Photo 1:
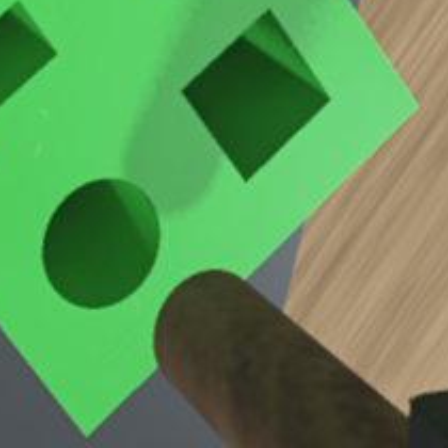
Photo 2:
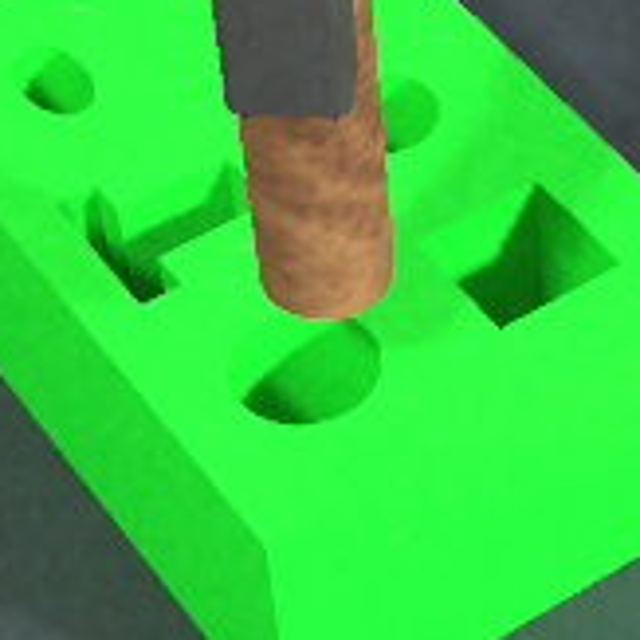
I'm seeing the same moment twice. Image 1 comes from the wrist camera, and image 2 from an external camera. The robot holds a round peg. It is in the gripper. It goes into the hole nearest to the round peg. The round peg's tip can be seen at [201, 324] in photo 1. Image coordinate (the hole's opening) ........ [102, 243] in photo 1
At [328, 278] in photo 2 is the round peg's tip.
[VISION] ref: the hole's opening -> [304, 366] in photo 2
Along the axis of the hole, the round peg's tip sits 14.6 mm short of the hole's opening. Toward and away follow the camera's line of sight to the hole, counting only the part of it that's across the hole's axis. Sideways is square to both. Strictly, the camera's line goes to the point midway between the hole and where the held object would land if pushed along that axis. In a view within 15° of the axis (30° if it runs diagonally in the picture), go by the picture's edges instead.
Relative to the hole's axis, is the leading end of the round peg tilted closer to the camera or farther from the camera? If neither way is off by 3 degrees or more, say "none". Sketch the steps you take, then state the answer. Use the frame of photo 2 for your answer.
If it were straight, the round peg would be seen about 43° from end-on
It's seen about 43° from end-on
Its back end leans 43 - 43 = 0°
=> none
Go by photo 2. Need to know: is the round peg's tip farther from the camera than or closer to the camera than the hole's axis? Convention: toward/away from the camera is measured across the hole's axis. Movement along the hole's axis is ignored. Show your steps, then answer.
Photo 2: leading end at [328, 278], hole at [304, 366]
Photo 1: leading end at [201, 324], hole at [102, 243]
Let g be the gap along the axis, d the offset away from photo 2's camera, and s the offset to the right in photo 2
s ≈ 3.2 mm
In photo 2 it looks 7.8 mm out along the axis: 0.67 g + 0.75 d - 0.01 s = 7.8
In photo 1 it looks 12.0 mm out along the axis: 0.6 g - 0.66 d + 0.45 s = 12.0
Solving: g = 14.7 mm, d = -2.7 mm
=> Closer
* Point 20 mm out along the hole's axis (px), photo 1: [199, 340]
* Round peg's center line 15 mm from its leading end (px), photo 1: [293, 413]
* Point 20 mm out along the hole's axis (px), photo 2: [285, 222]
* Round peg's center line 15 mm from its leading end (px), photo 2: [315, 163]
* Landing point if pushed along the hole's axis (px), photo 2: [340, 381]
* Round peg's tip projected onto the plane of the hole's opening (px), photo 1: [130, 256]
